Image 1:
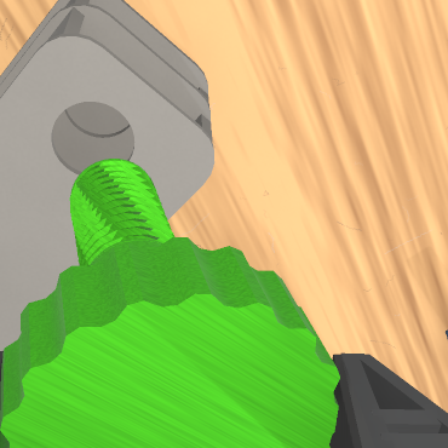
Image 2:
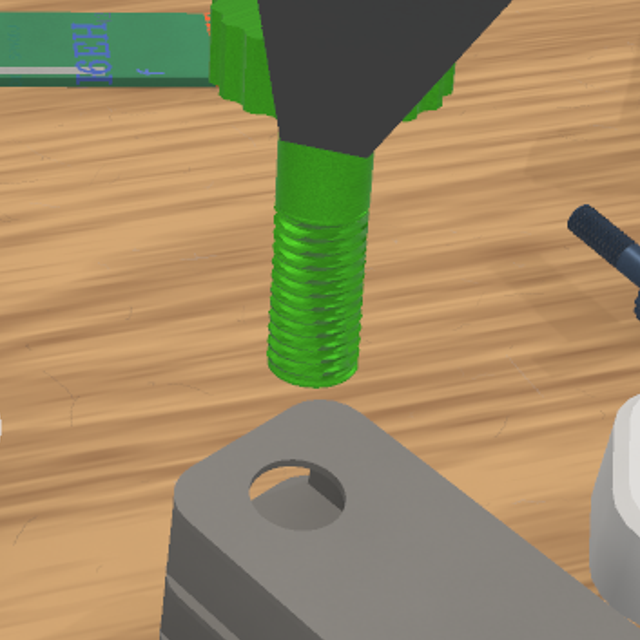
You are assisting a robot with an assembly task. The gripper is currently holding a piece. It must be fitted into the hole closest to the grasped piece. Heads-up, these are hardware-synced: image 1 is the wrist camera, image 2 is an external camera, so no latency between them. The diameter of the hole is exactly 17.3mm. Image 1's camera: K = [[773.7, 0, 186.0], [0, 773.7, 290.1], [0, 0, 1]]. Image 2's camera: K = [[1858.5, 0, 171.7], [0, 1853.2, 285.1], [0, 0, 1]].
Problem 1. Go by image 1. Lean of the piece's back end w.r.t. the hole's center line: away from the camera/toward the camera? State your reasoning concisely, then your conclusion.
Tip at (112, 197)
50 mm back along its center line: (155, 359)
If it were straight, that would be at (87, 387)
The difference has a component of 32.3 px toward the camera
At about 5.89 px/mm, that's 32.3 / 5.89 = 5.5 mm
Its back end leans asin(5.5 / 50) = 6° that way, so its tip points away from the camera
So: Toward
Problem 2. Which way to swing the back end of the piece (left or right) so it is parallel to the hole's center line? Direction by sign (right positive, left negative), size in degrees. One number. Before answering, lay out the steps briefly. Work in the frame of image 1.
Tip at (112, 197)
50 mm back along its center line: (155, 359)
If it were straight, that would be at (87, 387)
The difference has a component of 61.7 px right
At about 7.84 px/mm, that's 61.7 / 7.84 = 7.9 mm
Its back end leans asin(7.9 / 50) = 9° that way, so its tip points left
So: -9
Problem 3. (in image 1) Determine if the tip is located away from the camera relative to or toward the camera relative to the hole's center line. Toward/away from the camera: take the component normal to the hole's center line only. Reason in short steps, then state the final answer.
Image 1: tip at (112, 197), hole at (93, 141)
Image 2: tip at (312, 365), hole at (297, 494)
Let g be the gap along the axis, d the offset away from image 1's camera, and s the offset to the right in image 1
s ≈ 5.6 mm
In image 1 it looks 9.1 mm out along the axis: 0.43 g + 0.9 d - 0.04 s = 9.1
In image 2 it looks 22.2 mm out along the axis: 0.69 g - 0.12 d + 0.71 s = 22.2
Solving: g = 26.0 mm, d = -2.1 mm
So: Toward
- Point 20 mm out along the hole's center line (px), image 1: (83, 186)
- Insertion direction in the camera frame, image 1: [-0.01, -0.58, 0.81]
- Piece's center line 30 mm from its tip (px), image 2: (321, 210)
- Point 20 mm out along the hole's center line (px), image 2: (310, 414)
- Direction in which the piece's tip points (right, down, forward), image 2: [-0.02, 0.87, 0.50]
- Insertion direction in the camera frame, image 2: [-0.07, 0.76, 0.65]
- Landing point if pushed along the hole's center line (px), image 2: (294, 470)
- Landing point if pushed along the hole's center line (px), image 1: (121, 137)
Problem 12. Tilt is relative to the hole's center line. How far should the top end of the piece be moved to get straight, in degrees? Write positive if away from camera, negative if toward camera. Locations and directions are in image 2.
-10°
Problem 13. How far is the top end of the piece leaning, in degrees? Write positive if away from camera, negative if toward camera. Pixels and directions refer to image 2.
+10°
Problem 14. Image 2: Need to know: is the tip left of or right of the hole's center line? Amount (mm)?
Left, 1.2 mm
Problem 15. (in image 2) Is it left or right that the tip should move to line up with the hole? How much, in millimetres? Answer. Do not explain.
Right, 1.2 mm
